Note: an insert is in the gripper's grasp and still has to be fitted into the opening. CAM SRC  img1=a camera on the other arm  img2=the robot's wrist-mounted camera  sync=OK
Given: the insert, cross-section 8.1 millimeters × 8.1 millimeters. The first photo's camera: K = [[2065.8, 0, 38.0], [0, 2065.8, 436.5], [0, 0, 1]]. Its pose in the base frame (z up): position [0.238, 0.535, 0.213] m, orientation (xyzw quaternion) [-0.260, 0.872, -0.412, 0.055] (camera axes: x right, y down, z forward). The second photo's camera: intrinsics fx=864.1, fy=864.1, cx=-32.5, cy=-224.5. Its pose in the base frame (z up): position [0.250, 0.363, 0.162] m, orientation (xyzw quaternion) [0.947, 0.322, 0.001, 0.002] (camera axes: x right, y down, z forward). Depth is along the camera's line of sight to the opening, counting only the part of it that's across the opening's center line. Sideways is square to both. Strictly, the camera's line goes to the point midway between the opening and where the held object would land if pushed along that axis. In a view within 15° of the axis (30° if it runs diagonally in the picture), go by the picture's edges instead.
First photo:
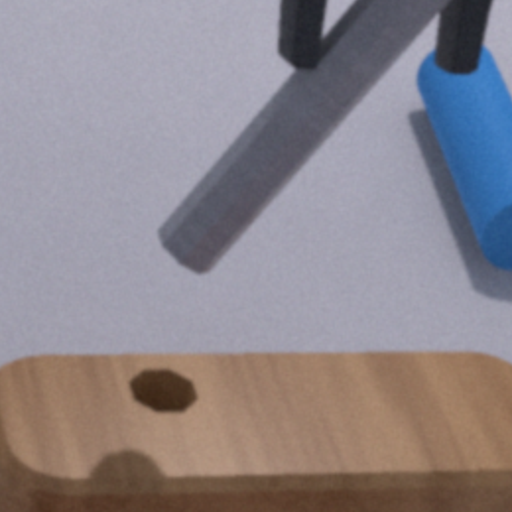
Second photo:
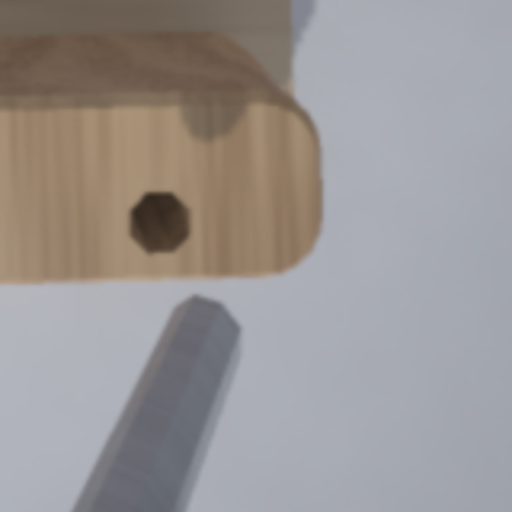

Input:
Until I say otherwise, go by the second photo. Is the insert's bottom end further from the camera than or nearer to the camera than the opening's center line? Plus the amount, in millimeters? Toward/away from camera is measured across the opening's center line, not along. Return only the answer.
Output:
1.5 mm further
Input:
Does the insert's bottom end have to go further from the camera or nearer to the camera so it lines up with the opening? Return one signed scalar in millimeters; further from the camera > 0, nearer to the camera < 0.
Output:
-1.5
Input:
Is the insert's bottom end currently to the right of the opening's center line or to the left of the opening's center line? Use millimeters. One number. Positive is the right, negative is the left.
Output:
0.2
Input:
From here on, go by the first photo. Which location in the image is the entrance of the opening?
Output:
[163, 390]
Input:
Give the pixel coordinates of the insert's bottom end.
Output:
[183, 251]
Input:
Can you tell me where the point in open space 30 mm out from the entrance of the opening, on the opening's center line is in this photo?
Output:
[200, 212]
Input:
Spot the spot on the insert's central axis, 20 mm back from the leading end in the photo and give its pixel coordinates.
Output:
[281, 139]
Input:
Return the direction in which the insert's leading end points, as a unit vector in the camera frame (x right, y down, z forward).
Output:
[-0.59, 0.67, 0.46]
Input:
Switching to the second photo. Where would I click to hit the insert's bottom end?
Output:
[207, 330]
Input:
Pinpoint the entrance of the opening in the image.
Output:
[159, 222]
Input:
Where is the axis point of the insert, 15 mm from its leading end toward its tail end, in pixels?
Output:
[172, 413]
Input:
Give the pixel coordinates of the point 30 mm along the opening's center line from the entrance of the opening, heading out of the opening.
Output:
[218, 360]
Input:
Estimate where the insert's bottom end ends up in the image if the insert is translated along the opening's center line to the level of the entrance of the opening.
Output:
[165, 231]
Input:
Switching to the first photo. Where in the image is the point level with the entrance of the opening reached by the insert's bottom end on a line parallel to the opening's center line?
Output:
[156, 384]
